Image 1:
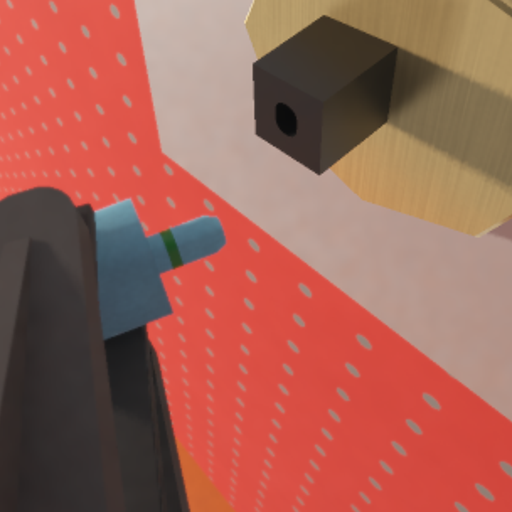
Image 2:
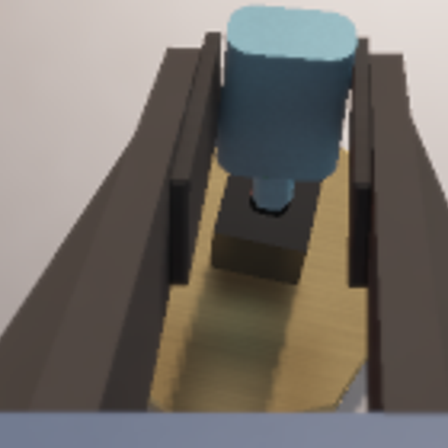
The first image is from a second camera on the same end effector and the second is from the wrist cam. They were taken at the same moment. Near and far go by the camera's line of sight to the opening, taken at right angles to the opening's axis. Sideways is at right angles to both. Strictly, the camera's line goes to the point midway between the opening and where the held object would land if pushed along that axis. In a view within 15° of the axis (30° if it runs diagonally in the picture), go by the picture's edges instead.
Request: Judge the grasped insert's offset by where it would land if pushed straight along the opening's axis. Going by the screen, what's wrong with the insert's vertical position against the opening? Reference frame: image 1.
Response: It's low

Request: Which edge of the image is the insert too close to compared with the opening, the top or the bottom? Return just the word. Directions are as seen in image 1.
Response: bottom
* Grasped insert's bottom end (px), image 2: (271, 202)
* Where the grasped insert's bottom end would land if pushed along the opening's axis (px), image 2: (261, 254)
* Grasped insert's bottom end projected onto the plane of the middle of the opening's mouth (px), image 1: (331, 144)

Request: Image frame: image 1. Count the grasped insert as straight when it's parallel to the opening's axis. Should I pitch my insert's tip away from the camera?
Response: Yes.

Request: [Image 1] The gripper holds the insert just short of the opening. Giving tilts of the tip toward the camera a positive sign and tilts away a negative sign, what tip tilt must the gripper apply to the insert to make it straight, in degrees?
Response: -15°
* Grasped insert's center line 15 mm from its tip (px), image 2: (281, 119)
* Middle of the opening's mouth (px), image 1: (286, 120)

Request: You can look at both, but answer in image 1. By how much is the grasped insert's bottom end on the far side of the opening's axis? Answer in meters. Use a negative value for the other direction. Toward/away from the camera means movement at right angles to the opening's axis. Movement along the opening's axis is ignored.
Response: -0.0046

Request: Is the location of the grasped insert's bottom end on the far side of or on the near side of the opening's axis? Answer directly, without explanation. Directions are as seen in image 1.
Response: Near side
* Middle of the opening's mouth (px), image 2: (269, 203)

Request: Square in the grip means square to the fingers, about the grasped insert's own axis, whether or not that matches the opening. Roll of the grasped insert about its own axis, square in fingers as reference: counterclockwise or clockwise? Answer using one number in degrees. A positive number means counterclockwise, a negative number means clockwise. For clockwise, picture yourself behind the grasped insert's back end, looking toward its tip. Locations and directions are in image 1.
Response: 0
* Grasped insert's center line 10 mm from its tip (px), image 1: (146, 258)
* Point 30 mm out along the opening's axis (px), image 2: (285, 117)
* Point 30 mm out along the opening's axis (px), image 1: (123, 240)

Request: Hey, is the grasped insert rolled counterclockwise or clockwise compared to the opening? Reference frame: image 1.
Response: Counterclockwise
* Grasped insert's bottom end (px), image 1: (221, 230)

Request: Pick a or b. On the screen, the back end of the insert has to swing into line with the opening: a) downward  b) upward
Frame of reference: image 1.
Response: a

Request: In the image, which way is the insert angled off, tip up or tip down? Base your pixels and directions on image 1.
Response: Tip down

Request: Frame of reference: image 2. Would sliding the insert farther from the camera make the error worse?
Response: No

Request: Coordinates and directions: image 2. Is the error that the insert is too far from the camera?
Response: No
